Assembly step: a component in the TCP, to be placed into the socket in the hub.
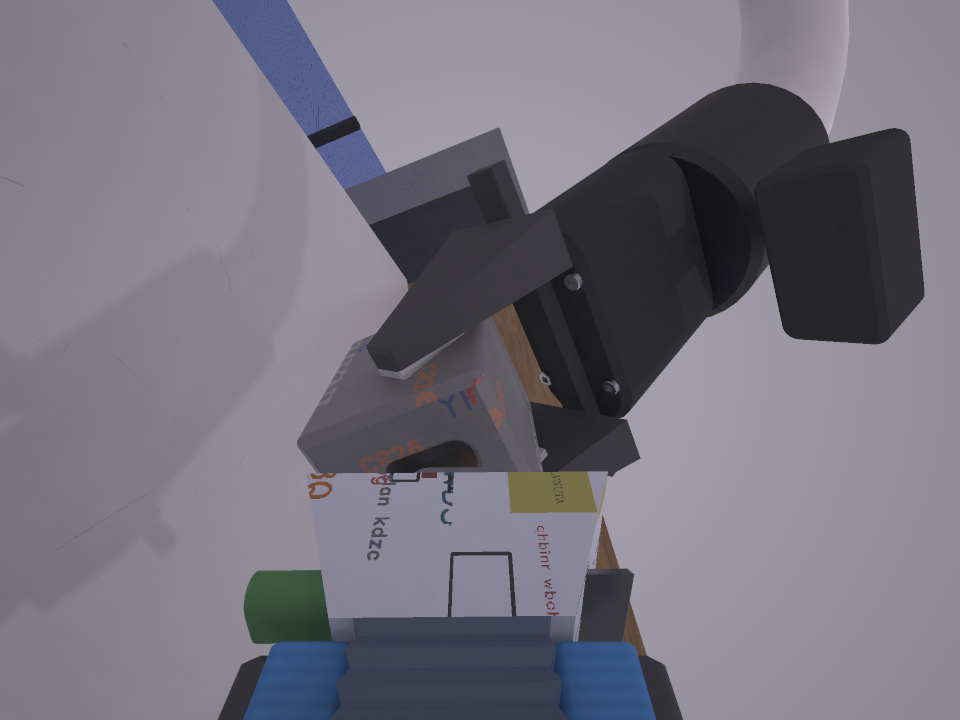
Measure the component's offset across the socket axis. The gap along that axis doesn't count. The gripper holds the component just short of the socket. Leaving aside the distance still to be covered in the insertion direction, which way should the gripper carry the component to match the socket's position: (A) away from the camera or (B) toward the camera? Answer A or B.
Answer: A
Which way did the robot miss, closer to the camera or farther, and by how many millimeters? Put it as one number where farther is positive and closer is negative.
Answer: -6 mm
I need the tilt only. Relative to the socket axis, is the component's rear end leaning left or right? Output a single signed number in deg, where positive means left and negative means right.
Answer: 0
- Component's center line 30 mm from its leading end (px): (454, 635)
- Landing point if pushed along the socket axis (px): (462, 452)
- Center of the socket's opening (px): (430, 471)
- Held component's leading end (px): (460, 487)
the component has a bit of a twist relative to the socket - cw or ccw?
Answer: cw
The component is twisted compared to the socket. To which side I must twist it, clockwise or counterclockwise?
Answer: Counterclockwise
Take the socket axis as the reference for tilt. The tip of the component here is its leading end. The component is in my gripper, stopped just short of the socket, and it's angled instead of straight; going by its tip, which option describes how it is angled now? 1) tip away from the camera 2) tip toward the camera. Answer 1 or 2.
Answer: 1
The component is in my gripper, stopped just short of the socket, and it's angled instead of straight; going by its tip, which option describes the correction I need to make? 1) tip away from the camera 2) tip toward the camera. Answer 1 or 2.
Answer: 2
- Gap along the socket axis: 0.011 m
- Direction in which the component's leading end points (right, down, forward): [-0.01, -0.40, 0.92]
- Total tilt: 2°
